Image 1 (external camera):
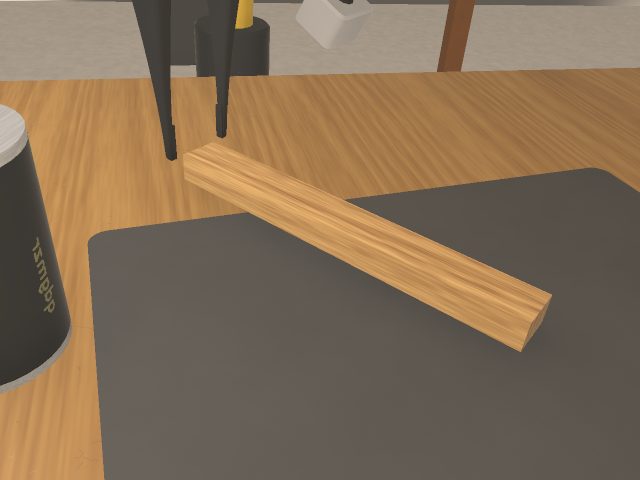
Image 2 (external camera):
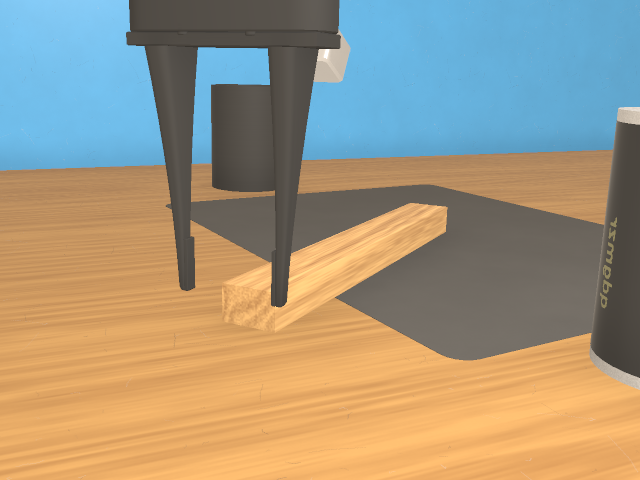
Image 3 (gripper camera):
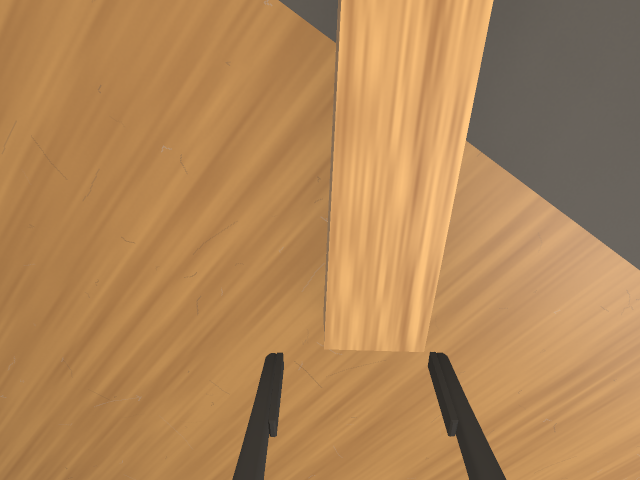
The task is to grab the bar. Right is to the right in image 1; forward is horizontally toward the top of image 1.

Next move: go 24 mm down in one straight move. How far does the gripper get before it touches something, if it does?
About 17 mm
